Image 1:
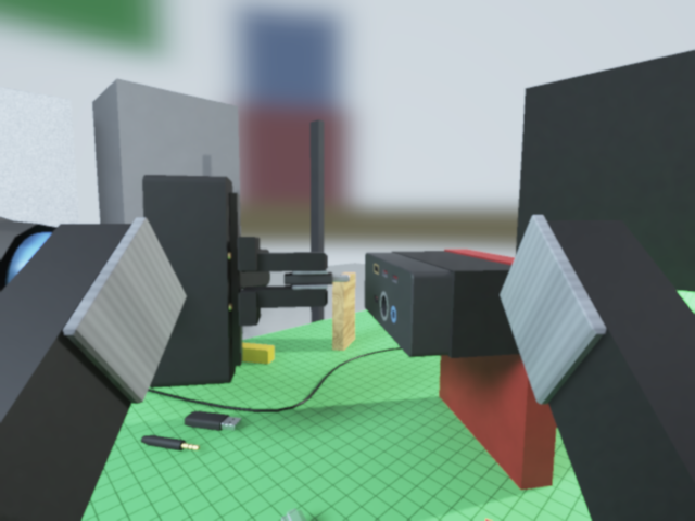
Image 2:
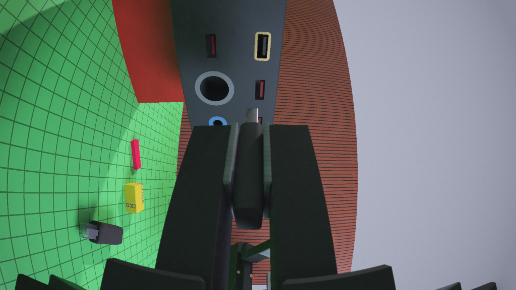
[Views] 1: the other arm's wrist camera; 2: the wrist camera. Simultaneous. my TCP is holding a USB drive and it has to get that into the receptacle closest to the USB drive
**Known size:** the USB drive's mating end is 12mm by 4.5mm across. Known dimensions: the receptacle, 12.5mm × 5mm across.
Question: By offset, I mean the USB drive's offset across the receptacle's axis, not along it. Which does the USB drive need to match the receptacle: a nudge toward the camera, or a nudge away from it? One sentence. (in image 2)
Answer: It needs a nudge away from the camera.

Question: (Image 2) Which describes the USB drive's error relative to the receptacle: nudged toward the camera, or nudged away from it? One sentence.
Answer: It's nudged toward the camera.

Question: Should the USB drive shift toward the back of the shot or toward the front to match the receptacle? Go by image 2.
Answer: Toward the back

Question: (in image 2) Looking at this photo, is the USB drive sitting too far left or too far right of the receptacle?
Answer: It's sitting too far left.

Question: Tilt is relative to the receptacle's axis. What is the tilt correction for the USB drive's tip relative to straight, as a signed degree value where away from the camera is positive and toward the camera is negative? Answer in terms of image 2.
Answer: -4°

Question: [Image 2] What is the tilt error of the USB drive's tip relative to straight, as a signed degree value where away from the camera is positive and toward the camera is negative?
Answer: +4°

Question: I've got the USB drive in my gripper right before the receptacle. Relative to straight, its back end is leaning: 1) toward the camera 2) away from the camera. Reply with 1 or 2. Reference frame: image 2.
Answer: 1
